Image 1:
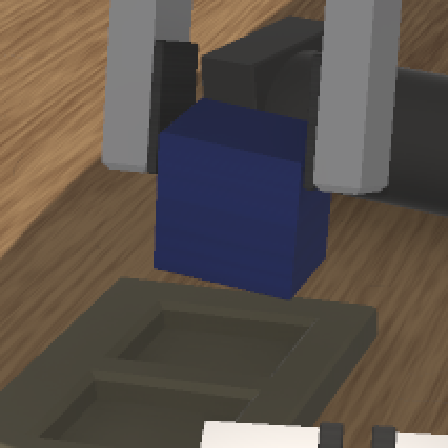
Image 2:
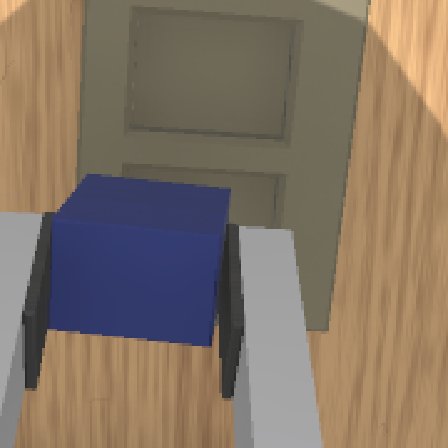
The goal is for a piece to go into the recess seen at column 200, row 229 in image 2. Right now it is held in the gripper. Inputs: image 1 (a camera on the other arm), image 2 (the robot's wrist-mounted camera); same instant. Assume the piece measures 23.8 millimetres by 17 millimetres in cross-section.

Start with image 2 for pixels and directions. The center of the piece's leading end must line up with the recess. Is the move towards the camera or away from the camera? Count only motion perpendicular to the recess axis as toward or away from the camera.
away
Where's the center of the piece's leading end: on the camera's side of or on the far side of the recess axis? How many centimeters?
camera's side, 0.66 cm
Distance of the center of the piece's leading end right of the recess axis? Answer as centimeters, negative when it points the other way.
-0.78
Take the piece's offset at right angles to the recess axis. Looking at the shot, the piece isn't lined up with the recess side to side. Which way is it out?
Left
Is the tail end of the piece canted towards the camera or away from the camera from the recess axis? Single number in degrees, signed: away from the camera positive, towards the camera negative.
-1.4
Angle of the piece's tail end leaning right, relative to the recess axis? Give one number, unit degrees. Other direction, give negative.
-7.3
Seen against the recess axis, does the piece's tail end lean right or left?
left
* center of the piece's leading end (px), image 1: x=240, y=264
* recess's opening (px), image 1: x=212, y=337
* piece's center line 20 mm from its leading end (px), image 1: x=248, y=155
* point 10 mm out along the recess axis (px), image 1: x=209, y=285
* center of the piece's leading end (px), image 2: x=155, y=229
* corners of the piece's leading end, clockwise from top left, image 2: x=87, y=172, x=231, y=187, x=222, y=284, x=82, y=269
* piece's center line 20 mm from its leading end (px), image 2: x=137, y=272
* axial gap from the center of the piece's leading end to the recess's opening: 1.73 cm
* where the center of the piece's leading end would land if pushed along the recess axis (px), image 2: x=156, y=197
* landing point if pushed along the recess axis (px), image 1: x=246, y=356
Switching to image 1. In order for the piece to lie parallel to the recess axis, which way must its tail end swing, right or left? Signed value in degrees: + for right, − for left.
-6.6
